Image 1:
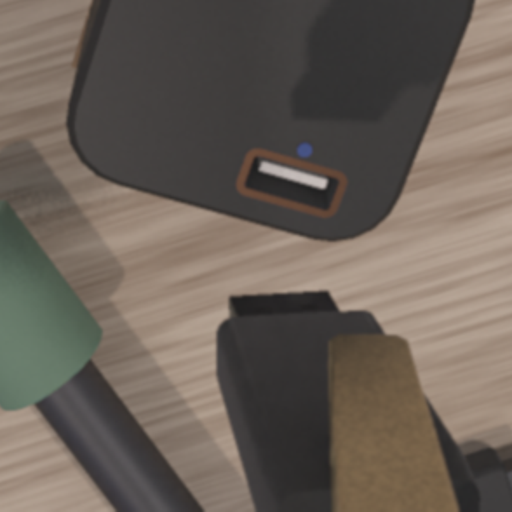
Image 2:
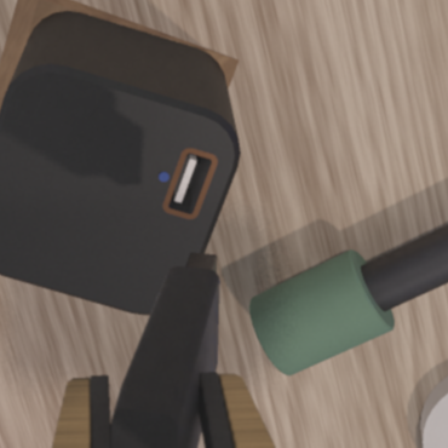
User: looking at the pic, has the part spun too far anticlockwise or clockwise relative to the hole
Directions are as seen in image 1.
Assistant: anticlockwise
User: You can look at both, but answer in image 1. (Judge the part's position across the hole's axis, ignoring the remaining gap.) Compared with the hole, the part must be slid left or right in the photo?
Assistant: Right
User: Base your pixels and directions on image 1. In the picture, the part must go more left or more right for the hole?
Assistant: More right
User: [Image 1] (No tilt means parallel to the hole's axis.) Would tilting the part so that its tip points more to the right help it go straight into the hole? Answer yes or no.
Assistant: yes
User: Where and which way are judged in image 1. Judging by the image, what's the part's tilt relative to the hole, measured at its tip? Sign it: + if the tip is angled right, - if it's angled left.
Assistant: -7.0°
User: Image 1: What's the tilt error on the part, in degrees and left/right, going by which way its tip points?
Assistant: 7.0° left
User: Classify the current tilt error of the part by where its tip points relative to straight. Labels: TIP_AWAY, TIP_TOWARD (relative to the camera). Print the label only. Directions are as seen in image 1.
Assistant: TIP_AWAY
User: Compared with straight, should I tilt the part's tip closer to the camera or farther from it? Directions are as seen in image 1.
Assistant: Closer to the camera.
